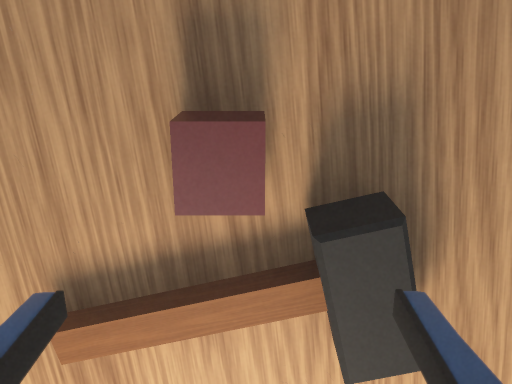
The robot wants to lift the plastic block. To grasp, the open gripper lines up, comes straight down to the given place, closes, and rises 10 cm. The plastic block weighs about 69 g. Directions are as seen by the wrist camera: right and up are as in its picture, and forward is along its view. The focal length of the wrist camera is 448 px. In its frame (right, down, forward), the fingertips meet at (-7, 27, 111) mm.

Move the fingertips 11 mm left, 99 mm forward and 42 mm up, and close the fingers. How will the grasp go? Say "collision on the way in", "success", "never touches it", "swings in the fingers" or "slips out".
never touches it

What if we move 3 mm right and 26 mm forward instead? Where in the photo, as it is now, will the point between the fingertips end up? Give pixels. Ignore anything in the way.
(242, 280)

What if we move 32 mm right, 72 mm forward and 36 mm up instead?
(317, 170)

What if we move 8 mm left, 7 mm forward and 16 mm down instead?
(200, 356)

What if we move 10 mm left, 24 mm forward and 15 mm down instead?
(202, 333)

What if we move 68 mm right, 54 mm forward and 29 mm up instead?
(422, 188)

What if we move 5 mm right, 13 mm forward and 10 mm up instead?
(248, 255)

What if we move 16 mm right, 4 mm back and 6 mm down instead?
(296, 334)

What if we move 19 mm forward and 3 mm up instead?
(233, 277)
